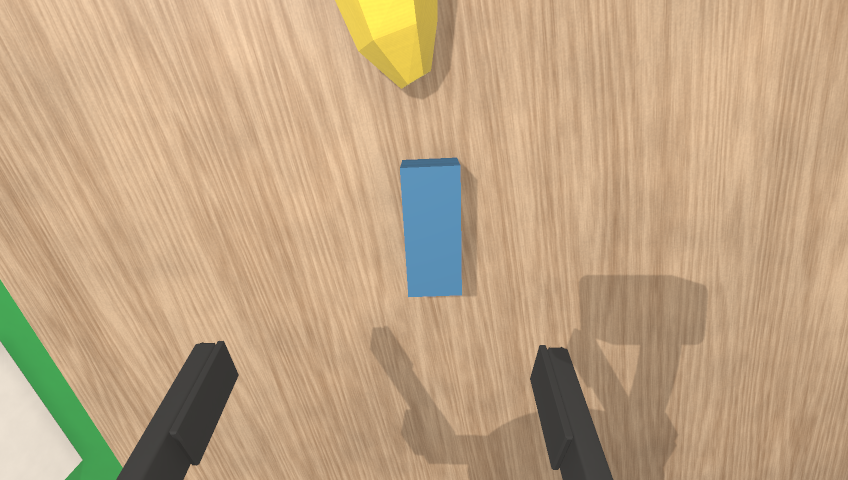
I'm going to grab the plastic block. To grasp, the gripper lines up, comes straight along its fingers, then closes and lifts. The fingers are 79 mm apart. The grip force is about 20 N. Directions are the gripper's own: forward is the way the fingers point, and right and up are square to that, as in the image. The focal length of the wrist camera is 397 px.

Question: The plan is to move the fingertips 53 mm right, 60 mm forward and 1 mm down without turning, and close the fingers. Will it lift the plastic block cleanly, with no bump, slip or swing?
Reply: No.

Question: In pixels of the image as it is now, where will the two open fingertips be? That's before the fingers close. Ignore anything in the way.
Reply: (431, 232) and (636, 234)

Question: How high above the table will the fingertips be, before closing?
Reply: 11 mm

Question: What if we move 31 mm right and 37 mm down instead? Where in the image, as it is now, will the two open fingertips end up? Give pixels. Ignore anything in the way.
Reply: (362, 433) and (610, 436)
